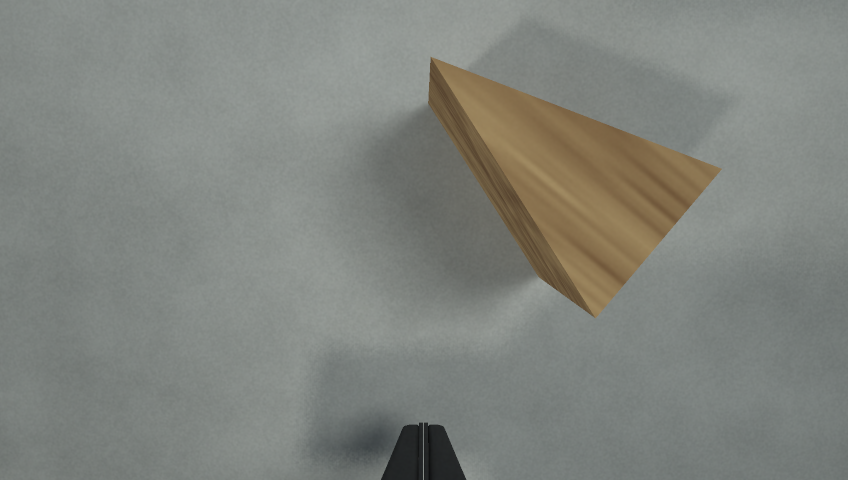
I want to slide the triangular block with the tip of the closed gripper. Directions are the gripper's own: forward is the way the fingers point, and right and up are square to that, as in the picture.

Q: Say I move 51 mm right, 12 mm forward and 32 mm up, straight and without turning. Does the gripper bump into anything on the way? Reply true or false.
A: false
